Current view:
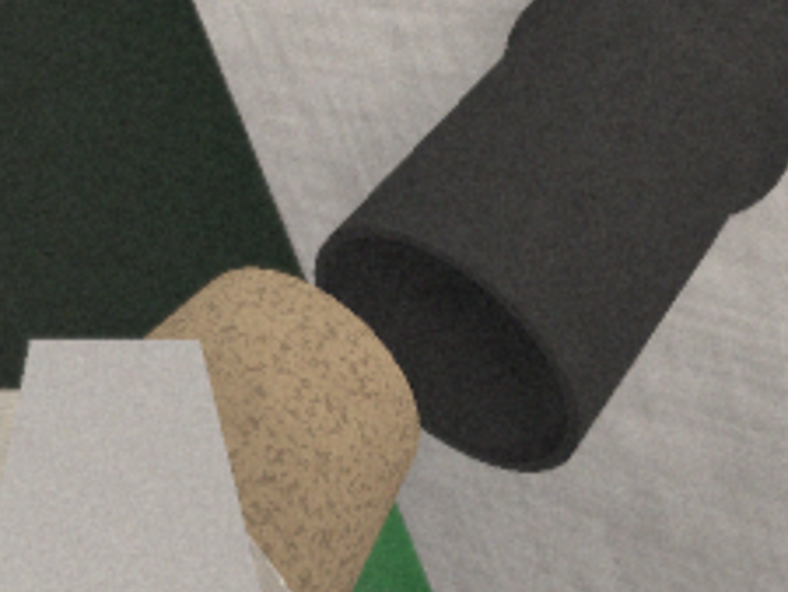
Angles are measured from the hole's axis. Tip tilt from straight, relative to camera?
11° away from the camera.
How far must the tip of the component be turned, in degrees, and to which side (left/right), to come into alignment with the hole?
3 degrees, right
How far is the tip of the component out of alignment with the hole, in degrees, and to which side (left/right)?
3 degrees, left
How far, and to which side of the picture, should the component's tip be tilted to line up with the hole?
3° to the right
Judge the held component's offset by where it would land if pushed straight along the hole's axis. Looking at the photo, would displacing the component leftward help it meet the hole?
No
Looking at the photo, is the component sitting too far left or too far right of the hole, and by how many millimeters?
Too far left, 8.6 mm
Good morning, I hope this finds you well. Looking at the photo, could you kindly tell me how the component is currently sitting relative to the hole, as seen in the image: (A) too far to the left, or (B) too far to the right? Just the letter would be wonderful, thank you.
A
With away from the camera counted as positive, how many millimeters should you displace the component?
3.8 mm
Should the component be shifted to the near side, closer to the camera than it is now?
No
